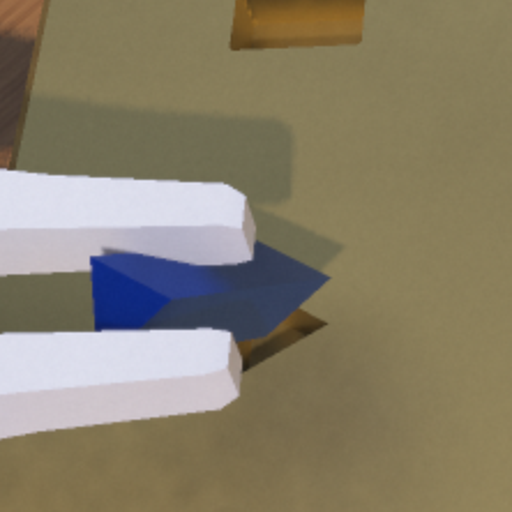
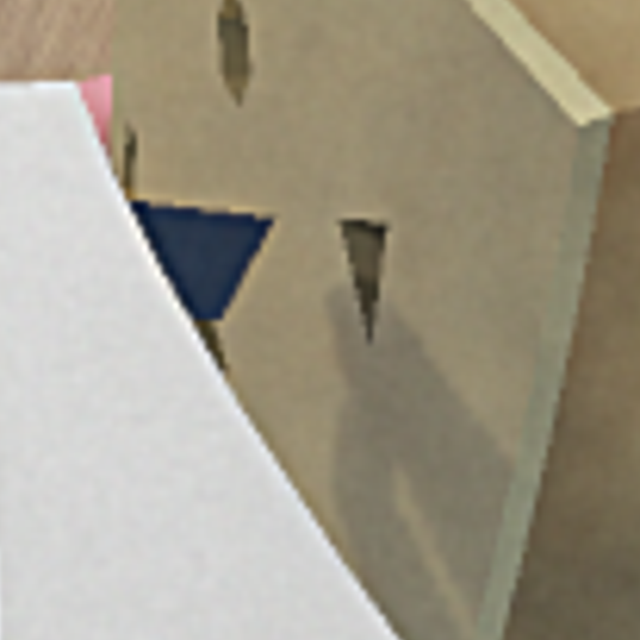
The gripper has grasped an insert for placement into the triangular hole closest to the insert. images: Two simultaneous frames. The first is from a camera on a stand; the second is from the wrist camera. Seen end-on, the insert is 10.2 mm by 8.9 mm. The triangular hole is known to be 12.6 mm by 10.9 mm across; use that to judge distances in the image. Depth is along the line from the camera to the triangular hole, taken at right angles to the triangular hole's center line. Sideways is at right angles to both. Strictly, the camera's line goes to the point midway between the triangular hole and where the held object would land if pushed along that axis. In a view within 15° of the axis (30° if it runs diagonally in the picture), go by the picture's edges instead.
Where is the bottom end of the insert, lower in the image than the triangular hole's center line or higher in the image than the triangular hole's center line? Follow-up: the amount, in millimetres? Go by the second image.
Higher, 2.5 mm
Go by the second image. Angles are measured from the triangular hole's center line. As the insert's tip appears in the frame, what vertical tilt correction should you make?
Tip tilted up
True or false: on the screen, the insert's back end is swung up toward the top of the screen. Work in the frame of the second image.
True
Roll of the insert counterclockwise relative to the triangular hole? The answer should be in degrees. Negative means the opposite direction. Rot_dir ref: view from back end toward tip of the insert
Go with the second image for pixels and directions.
1
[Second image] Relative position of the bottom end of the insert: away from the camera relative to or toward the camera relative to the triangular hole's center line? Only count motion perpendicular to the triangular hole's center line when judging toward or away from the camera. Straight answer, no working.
Away
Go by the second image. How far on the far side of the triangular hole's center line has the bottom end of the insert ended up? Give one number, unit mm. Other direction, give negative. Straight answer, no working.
3.8
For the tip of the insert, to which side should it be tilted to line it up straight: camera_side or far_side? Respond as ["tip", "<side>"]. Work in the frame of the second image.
["tip", "camera_side"]
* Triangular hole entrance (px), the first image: [263, 326]
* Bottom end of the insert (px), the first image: [284, 284]
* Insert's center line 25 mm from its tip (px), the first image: [134, 305]
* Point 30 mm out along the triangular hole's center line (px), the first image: [197, 209]
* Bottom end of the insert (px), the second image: [228, 251]
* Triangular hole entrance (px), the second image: [365, 263]
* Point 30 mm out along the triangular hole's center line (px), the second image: [13, 305]
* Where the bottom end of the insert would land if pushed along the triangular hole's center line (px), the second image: [347, 236]
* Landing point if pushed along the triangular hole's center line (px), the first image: [304, 323]
